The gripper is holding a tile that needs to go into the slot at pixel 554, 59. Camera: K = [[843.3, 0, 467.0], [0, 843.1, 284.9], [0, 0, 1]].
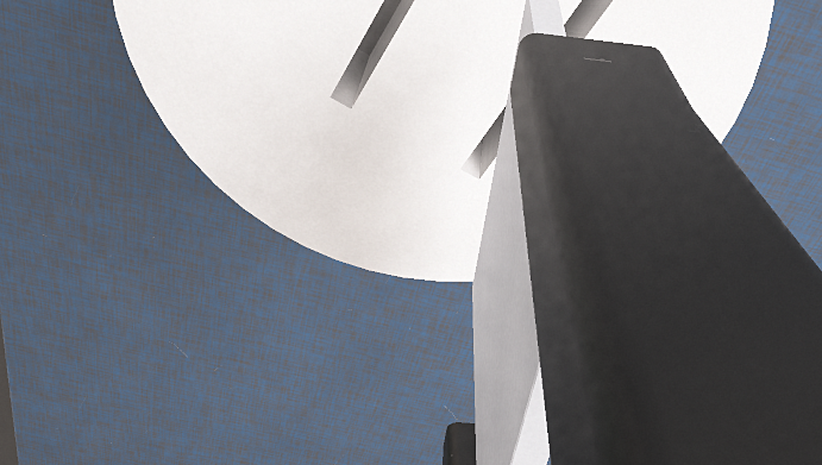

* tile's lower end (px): (508, 159)
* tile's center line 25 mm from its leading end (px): (516, 249)
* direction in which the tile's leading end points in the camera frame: [-0.01, -0.68, 0.73]
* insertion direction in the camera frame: [0.06, -0.64, 0.76]
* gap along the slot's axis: 24.7 mm
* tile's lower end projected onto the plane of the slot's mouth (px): (511, 95)
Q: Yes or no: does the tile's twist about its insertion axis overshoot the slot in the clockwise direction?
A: No
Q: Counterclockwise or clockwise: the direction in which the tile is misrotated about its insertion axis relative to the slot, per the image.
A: counterclockwise
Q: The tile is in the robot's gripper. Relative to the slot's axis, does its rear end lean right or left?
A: right
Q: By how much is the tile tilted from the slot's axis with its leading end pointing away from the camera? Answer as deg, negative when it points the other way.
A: -2.7
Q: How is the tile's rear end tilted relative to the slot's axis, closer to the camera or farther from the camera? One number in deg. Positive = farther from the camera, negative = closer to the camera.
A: 2.7
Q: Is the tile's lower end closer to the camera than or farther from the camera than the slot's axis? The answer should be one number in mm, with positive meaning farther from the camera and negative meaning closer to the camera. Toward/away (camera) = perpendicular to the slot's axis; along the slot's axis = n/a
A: 7.6
